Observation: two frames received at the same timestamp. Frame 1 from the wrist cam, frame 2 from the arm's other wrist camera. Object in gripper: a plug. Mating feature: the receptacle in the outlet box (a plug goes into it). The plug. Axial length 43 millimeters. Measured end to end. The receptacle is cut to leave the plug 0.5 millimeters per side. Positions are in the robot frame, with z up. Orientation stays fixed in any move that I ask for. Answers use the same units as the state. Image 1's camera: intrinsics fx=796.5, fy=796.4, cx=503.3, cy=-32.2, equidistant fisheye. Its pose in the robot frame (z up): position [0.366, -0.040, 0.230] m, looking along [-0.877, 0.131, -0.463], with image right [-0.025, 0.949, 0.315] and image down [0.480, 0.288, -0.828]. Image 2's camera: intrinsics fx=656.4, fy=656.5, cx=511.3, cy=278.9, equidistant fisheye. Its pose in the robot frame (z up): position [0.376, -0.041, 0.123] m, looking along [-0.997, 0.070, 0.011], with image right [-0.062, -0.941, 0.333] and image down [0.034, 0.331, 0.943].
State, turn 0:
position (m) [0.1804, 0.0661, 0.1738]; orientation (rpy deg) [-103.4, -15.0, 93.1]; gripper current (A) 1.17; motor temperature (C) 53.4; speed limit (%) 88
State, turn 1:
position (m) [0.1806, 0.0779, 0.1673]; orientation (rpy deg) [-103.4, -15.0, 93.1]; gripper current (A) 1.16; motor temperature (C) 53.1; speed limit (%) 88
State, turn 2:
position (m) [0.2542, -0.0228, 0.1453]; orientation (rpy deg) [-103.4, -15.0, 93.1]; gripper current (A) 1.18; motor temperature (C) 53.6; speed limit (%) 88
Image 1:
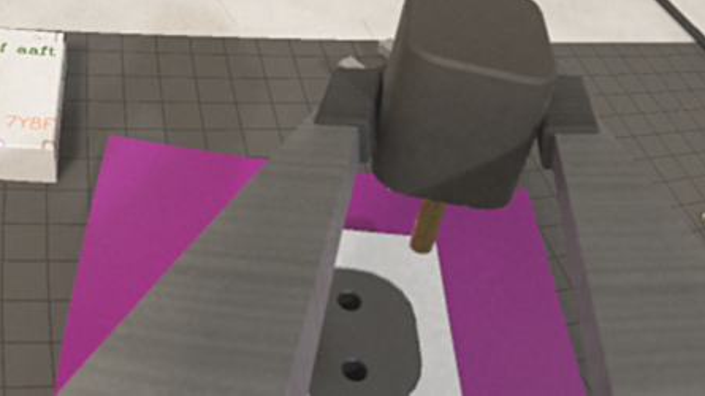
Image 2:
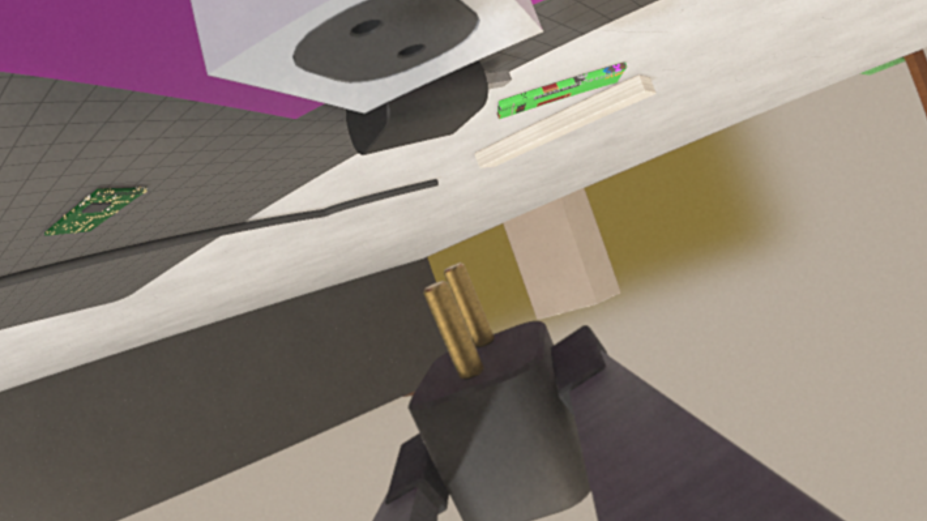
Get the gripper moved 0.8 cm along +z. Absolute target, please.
[0.2542, -0.0228, 0.1533]
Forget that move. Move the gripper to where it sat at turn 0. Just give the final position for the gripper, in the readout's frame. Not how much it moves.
[0.1804, 0.0661, 0.1738]
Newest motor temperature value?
53.6 C
